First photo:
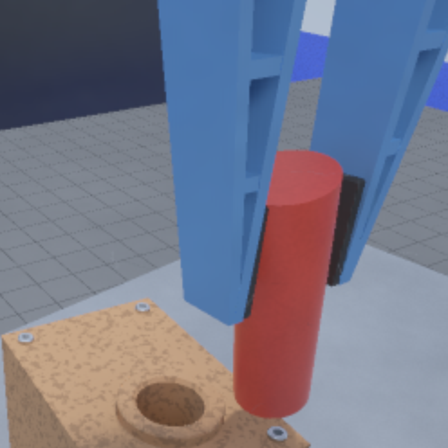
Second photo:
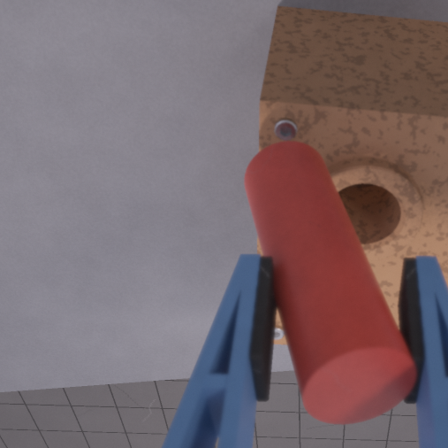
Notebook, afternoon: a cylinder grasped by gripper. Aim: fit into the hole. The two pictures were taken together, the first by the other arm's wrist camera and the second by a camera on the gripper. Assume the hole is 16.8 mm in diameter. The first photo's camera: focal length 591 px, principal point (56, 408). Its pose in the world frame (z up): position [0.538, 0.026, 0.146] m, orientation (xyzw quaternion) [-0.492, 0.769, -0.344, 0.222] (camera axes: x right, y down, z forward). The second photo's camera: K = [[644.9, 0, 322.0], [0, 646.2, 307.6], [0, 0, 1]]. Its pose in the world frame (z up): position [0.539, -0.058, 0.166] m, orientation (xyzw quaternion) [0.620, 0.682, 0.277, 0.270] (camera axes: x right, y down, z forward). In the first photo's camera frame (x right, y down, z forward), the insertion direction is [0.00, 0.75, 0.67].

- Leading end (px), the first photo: (270, 390)
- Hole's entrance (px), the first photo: (170, 400)
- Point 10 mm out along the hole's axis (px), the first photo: (176, 368)
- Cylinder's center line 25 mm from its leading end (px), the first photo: (276, 308)
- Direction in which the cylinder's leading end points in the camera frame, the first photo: [0.22, 0.63, 0.74]
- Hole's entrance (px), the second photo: (363, 217)
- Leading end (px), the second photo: (285, 178)
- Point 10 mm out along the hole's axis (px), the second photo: (364, 247)
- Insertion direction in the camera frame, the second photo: [0.02, -0.71, 0.70]
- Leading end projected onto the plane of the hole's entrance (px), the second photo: (288, 158)
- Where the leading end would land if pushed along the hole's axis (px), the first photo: (263, 414)
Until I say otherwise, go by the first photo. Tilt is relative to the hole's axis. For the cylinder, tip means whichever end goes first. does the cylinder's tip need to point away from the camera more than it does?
no
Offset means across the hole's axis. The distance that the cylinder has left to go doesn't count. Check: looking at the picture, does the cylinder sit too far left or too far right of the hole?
Too far right
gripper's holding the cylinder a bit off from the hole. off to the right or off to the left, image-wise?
to the right
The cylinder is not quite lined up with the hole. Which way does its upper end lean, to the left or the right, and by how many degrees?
To the left, 9.2°
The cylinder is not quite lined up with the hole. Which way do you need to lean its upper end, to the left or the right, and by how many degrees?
To the right, 9.2°
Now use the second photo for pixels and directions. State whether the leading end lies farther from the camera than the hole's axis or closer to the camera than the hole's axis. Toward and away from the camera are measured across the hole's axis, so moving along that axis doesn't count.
Closer
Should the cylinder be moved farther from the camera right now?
Yes
